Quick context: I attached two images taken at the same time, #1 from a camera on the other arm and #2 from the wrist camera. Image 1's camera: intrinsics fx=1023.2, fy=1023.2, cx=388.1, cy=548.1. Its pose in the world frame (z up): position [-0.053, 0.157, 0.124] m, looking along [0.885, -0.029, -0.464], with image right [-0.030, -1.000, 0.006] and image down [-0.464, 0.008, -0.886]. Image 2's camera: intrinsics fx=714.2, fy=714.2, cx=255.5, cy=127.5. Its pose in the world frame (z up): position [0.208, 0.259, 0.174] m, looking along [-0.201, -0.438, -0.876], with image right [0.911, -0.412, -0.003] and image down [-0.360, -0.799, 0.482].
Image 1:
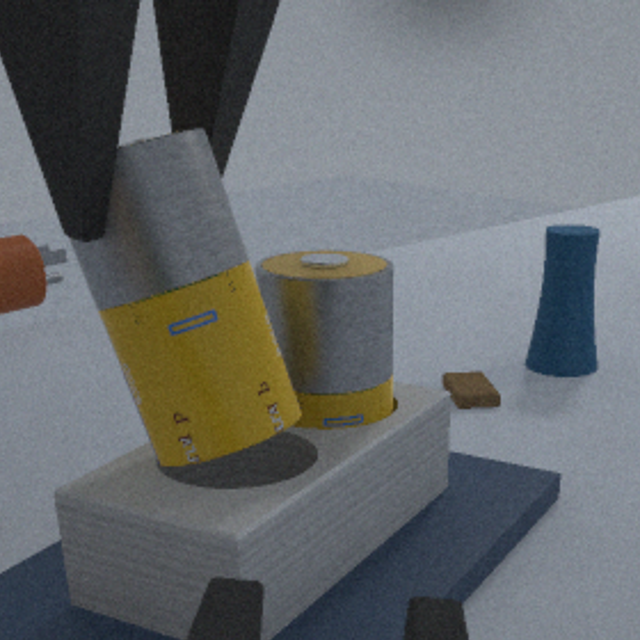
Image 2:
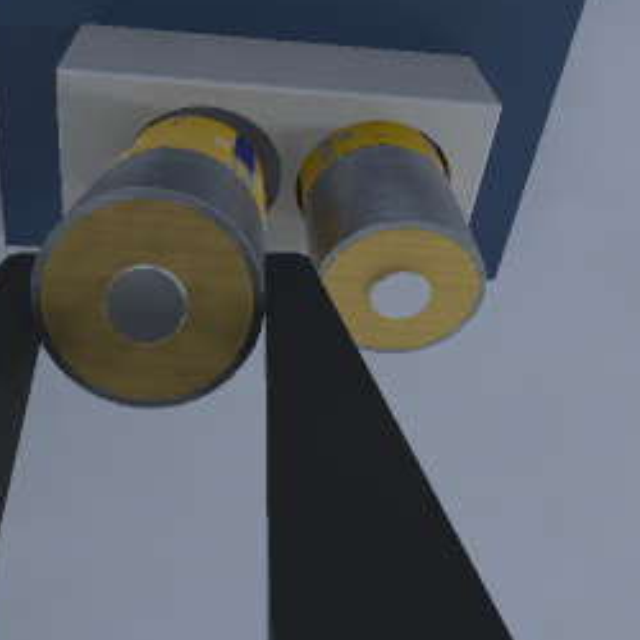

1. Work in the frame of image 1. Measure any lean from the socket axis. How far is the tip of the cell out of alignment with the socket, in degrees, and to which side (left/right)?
16.1 degrees, right
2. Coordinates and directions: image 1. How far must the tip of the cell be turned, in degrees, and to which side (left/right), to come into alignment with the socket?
16.1 degrees, left
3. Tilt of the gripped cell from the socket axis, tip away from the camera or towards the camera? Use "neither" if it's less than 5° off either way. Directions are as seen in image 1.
Towards
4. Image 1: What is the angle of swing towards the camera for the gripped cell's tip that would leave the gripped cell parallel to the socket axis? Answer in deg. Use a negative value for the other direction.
-9.7
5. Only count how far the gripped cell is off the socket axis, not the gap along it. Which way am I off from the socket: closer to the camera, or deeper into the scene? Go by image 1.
Closer to the camera.
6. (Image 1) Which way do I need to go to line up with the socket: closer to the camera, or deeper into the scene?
Deeper into the scene.
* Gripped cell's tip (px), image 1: [230, 438]
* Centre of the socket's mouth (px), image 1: [237, 455]
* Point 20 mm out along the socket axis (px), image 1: [232, 369]
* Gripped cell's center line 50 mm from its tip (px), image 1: [145, 208]
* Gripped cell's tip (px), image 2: [190, 188]
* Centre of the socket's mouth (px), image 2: [204, 175]
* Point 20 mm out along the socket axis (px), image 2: [197, 228]
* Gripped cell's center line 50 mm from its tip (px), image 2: [158, 272]
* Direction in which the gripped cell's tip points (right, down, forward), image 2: [0.01, -0.18, 0.98]
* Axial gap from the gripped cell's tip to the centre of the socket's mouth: 5.2 mm
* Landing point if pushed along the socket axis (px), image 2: [192, 176]
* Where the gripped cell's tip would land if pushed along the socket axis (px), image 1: [232, 460]
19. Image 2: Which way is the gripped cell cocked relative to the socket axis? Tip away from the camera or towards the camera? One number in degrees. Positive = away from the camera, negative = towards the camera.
18.4
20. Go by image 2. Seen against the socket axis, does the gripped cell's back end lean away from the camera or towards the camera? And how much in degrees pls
Towards, 18.4°
